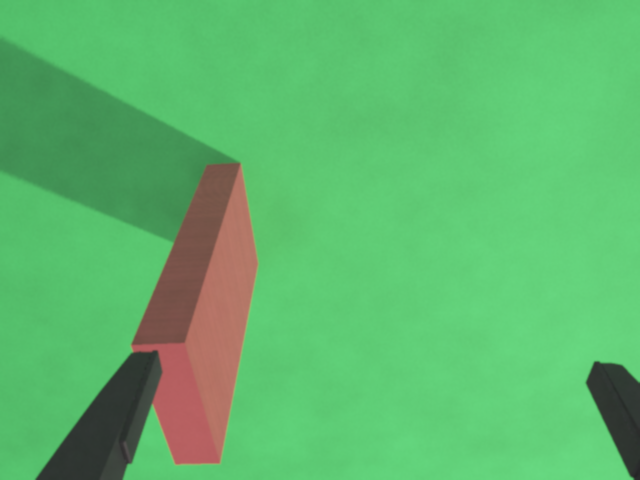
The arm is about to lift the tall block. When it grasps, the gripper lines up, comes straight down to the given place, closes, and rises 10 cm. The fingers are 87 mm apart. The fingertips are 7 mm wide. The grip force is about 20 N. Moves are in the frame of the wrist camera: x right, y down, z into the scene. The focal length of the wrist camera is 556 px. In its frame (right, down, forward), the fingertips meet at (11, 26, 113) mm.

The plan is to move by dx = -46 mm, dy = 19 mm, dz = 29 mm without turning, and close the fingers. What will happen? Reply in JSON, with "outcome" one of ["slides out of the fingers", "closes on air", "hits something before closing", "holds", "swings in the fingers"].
{"outcome": "holds"}

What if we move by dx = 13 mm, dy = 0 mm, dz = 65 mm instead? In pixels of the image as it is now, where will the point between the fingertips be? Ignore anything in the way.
(395, 319)

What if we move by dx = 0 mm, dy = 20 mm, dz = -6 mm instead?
(377, 477)

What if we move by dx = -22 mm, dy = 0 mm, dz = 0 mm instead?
(264, 366)

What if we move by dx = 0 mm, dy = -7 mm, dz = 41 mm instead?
(359, 307)

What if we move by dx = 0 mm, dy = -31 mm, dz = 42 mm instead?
(359, 220)

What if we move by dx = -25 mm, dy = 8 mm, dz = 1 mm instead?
(253, 404)

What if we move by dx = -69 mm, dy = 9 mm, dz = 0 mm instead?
(37, 407)

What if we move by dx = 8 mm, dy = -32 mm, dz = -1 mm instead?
(413, 210)
